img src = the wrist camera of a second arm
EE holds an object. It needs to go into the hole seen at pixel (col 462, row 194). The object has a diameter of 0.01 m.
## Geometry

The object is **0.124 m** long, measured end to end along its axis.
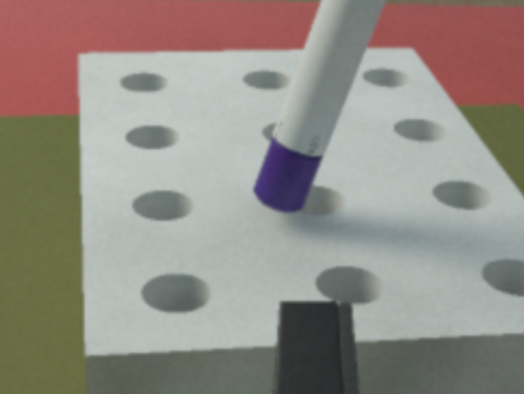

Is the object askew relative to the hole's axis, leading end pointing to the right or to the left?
Left

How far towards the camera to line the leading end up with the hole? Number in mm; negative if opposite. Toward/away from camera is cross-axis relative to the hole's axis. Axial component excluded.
-17.4

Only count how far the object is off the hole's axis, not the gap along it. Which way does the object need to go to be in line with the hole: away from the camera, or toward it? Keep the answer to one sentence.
It needs to go away from the camera.

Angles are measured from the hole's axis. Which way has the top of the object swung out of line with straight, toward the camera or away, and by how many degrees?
Away from the camera, 7°
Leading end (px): (276, 202)
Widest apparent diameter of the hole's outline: 61 px
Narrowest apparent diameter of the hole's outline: 28 px
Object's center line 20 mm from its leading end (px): (314, 104)
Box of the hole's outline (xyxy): [432, 180, 492, 209]
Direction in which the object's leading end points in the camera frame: [-0.31, 0.85, 0.43]
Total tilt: 17°
